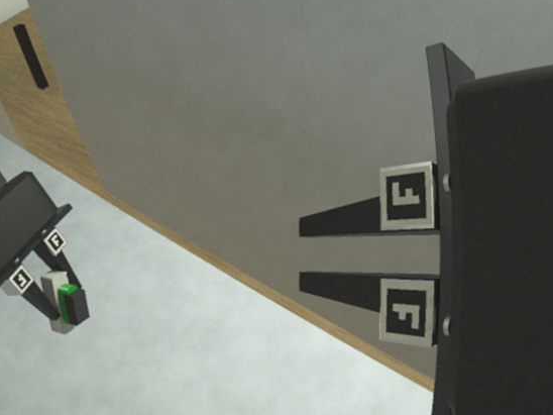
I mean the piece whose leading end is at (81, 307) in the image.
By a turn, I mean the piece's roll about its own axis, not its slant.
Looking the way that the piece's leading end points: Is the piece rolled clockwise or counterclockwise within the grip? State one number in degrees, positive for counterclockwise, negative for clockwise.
23
